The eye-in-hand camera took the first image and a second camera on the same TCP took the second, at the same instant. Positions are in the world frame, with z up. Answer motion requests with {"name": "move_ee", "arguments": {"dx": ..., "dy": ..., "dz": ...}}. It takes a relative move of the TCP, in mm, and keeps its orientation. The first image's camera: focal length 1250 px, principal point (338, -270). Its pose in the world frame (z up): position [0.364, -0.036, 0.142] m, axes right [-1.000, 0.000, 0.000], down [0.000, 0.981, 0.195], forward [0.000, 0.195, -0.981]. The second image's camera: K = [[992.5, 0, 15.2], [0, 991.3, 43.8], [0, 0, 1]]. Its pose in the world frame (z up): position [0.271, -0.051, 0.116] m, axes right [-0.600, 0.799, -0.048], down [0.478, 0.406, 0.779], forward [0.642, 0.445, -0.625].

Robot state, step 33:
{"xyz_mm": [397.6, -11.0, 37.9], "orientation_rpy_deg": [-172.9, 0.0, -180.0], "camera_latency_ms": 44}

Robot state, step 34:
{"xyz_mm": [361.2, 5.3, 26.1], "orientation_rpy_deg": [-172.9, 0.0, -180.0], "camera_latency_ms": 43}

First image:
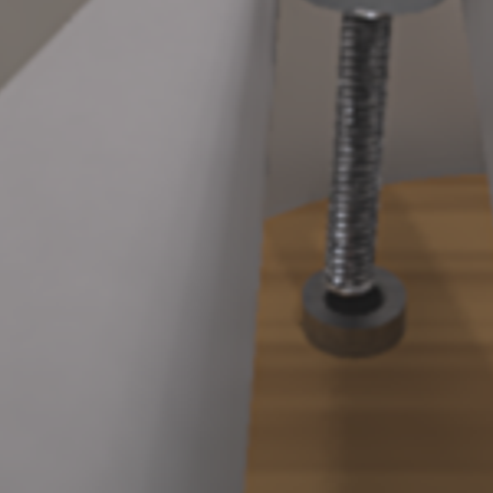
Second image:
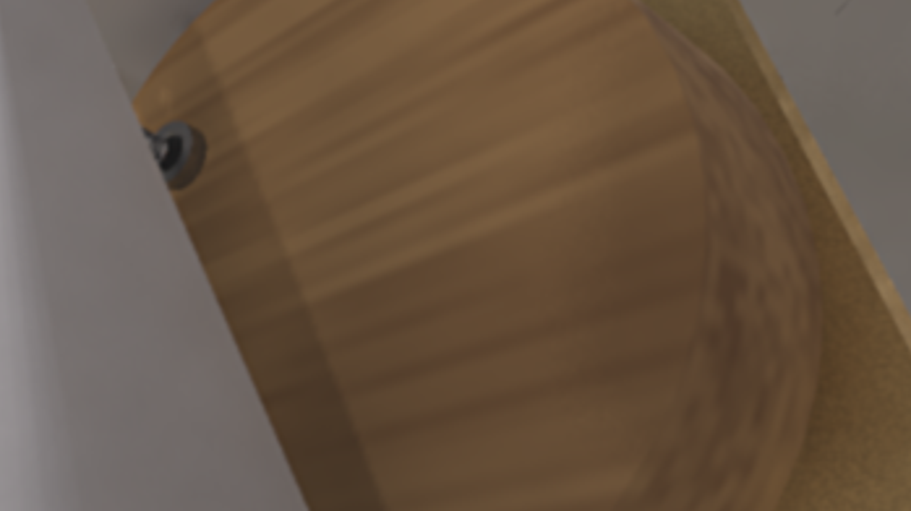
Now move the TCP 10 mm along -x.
{"name": "move_ee", "arguments": {"dx": -10.0, "dy": 0.0, "dz": 0.0}}
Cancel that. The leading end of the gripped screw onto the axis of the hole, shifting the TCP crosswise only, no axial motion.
{"name": "move_ee", "arguments": {"dx": -0.5, "dy": 0.0, "dz": -0.8}}
